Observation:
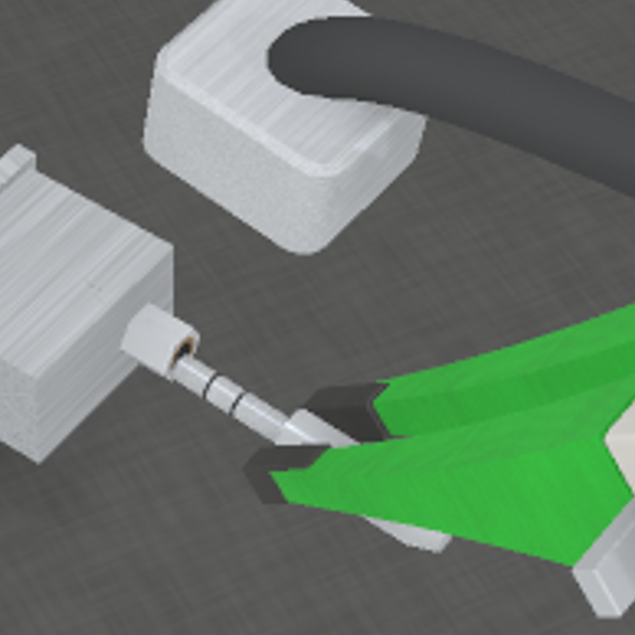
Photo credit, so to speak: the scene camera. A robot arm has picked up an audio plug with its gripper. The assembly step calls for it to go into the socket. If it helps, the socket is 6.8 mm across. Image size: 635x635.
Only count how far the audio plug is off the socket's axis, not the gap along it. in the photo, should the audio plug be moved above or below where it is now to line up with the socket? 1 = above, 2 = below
1
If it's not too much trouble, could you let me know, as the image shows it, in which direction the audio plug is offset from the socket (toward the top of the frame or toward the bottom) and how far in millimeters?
Toward the bottom of the frame, 2.5 mm
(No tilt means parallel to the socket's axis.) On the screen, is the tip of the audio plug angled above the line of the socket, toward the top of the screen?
Yes
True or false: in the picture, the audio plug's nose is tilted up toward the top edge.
True
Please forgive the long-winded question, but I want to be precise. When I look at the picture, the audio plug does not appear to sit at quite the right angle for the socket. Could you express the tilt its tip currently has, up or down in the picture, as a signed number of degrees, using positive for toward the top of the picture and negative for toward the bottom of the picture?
+2°
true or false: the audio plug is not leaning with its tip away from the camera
true
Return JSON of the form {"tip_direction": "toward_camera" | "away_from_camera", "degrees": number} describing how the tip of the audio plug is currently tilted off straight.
{"tip_direction": "toward_camera", "degrees": 5}
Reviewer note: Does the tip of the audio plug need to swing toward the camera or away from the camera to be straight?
The tip needs to swing 5° away from the camera.
